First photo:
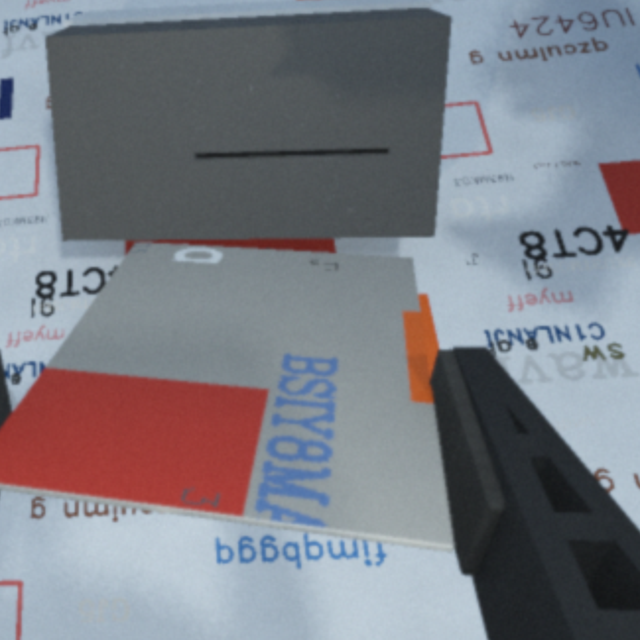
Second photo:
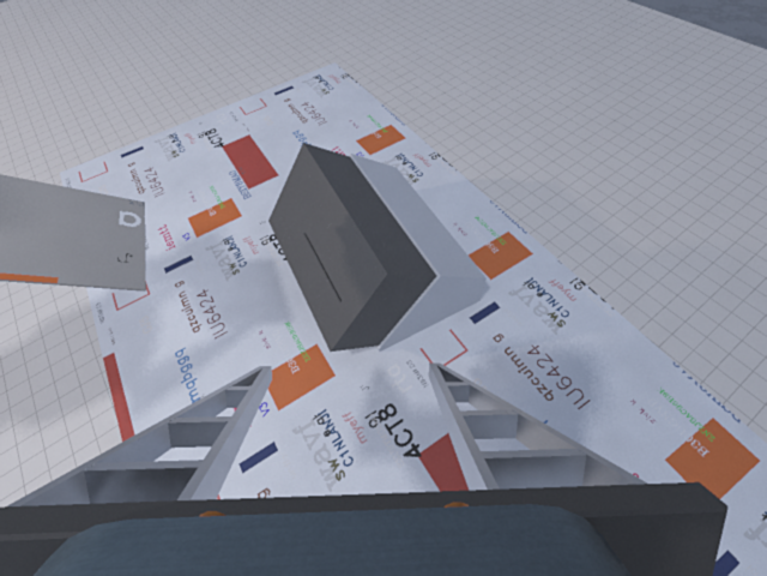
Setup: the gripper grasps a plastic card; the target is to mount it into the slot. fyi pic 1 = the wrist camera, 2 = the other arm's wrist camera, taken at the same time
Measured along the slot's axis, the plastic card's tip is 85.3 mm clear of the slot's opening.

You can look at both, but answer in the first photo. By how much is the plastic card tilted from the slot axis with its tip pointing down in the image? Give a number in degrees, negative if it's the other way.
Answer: -1
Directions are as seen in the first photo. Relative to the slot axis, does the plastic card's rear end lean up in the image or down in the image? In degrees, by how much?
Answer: down, 1 degree
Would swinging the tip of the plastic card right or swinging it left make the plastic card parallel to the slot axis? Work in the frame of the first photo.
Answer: left
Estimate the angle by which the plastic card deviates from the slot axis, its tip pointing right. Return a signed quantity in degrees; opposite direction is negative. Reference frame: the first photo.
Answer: 7
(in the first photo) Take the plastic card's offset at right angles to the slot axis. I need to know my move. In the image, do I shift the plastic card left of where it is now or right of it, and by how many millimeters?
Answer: Right of it, 7.7 mm
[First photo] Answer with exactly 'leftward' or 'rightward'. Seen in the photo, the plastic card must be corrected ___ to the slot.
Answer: rightward
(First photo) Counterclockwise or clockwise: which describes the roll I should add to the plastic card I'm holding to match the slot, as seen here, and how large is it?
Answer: Counterclockwise, 2°.
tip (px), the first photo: [268, 251]
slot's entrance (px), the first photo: [290, 153]
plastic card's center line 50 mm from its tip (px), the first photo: [234, 365]
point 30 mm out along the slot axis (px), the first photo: [295, 180]
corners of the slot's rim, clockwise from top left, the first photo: [199, 154], [384, 149], [384, 153], [199, 158]
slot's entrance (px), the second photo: [321, 265]
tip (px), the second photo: [145, 242]
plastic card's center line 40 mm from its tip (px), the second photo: [16, 225]
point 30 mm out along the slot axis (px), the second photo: [272, 262]
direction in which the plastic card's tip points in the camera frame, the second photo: [0.79, 0.09, 0.61]
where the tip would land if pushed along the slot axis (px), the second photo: [316, 255]
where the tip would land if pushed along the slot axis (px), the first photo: [263, 154]
